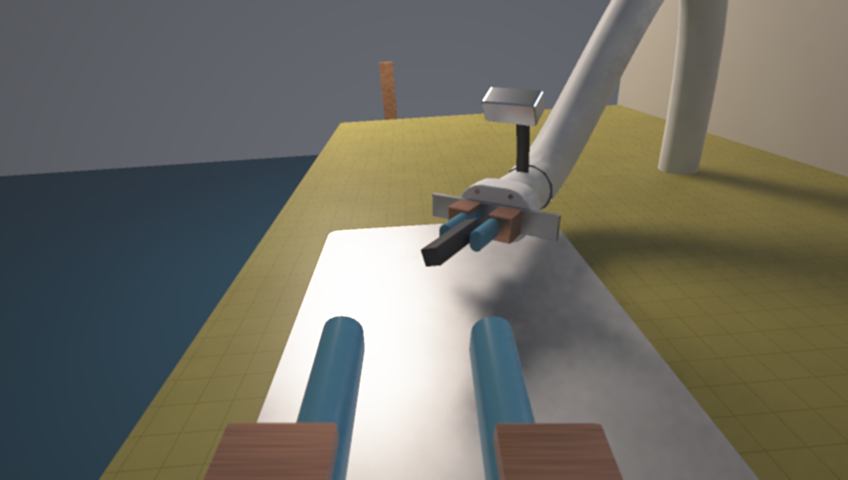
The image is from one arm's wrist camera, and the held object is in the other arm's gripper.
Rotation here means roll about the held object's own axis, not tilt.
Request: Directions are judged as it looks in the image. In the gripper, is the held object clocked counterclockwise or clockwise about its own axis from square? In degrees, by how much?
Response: 19.0° counterclockwise
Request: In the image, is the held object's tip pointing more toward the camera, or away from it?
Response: toward
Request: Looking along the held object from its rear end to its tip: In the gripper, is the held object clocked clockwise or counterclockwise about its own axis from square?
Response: clockwise
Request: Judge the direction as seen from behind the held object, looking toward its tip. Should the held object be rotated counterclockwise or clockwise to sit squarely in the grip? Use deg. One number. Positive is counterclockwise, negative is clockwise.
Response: 19.0
